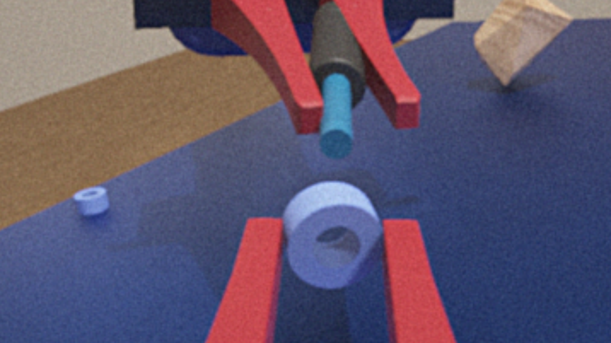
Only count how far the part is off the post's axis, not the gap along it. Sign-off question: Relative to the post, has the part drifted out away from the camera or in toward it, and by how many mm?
Out away from the camera, 4 mm
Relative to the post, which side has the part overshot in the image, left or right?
Left
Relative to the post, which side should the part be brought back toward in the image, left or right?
Right
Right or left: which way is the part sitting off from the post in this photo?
left
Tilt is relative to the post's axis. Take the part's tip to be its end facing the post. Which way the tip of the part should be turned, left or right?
It should be turned to the right.
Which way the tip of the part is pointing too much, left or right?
It points too much to the left.
